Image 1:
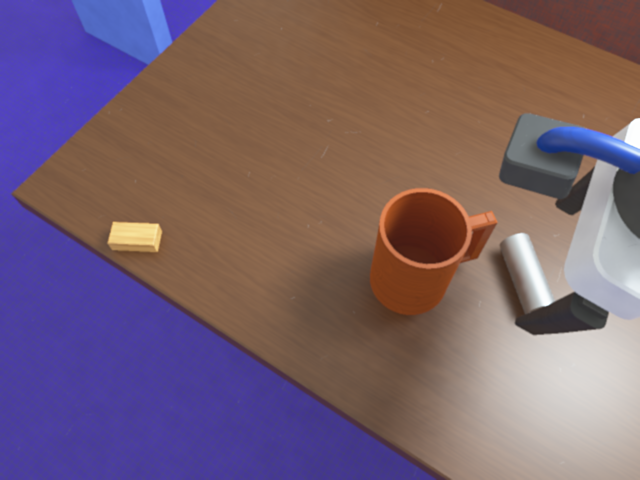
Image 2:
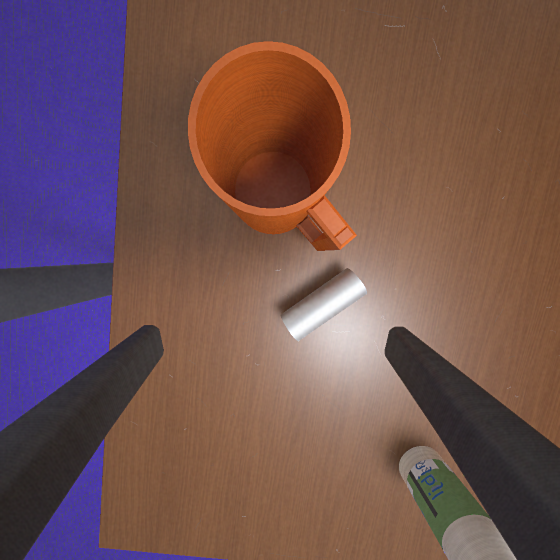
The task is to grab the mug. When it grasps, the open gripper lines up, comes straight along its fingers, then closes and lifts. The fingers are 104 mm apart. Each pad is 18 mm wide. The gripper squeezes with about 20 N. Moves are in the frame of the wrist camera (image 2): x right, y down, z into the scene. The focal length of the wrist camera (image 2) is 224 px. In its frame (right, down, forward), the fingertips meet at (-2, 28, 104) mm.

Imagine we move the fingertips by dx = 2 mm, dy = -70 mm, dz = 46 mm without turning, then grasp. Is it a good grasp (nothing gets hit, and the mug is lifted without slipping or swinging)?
Yes

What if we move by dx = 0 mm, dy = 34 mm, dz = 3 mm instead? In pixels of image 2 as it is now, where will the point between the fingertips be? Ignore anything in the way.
(275, 409)

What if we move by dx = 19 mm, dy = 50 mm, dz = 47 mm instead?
(304, 396)

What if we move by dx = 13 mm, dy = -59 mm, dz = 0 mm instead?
(303, 212)

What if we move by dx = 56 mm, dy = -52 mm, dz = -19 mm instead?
(423, 217)

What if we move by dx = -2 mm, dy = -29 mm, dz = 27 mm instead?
(273, 277)

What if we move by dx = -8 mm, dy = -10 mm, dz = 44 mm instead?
(264, 307)

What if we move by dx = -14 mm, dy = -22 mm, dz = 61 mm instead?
(258, 288)

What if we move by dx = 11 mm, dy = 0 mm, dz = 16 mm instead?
(296, 332)
